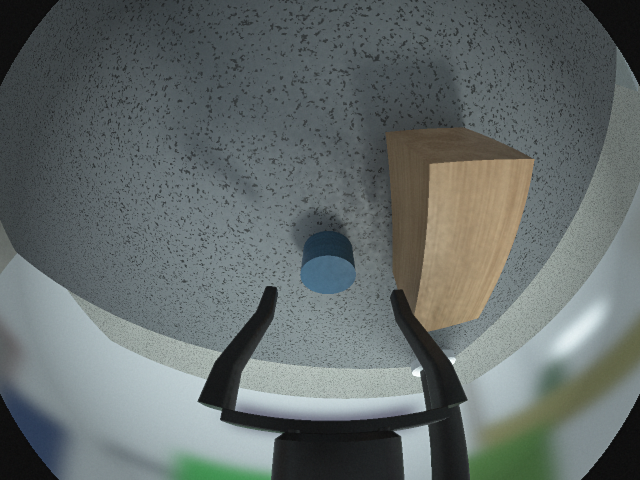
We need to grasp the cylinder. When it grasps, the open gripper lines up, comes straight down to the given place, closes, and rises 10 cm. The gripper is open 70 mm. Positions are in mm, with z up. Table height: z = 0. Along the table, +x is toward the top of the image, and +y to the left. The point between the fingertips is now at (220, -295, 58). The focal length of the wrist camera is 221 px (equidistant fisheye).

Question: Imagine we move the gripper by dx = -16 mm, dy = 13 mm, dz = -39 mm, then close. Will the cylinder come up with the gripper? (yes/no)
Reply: yes

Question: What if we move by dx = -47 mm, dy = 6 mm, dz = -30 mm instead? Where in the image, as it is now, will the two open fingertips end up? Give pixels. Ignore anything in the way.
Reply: (284, 299) and (365, 302)

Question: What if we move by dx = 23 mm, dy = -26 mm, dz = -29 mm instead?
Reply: (322, 232) and (424, 236)

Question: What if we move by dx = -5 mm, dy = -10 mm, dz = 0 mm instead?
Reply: (294, 297) and (403, 298)

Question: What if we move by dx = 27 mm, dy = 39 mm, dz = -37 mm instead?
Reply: (228, 221) and (330, 223)

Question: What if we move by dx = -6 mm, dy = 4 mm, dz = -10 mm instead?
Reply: (275, 285) and (381, 288)

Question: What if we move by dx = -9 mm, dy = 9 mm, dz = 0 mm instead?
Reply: (266, 299) and (375, 303)

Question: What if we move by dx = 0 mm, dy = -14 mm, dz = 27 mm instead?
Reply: (296, 331) and (423, 329)
